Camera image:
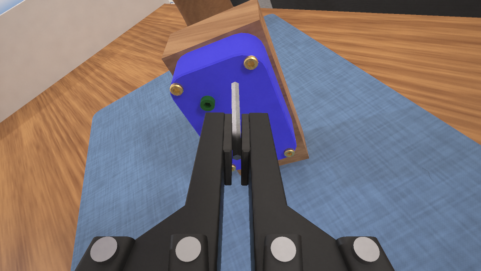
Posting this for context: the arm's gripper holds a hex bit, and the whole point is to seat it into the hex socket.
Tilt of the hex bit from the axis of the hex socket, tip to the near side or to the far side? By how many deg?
1.4 degrees to the near side
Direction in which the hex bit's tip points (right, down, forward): [-0.03, -0.73, 0.68]
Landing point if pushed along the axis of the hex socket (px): [235, 64]

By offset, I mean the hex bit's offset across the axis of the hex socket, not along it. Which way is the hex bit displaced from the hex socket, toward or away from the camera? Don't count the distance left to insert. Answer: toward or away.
toward

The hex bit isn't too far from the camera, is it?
No, it isn't.
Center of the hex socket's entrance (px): [207, 105]
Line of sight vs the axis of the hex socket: 39.8 degrees
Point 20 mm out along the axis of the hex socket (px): [203, 136]
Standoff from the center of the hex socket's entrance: 14.1 mm
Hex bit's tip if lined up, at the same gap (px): [204, 126]
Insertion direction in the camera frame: [-0.01, -0.71, 0.70]
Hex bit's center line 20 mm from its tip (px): [236, 122]
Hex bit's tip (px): [235, 84]

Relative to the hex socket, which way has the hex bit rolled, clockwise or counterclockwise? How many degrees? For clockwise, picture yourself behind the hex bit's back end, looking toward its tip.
Can't tell exactly from this view: probably between 34.0 degrees clockwise and 12.0 degrees counterclockwise. A closer look or another angle would help.
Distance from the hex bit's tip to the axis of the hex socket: 25.2 mm
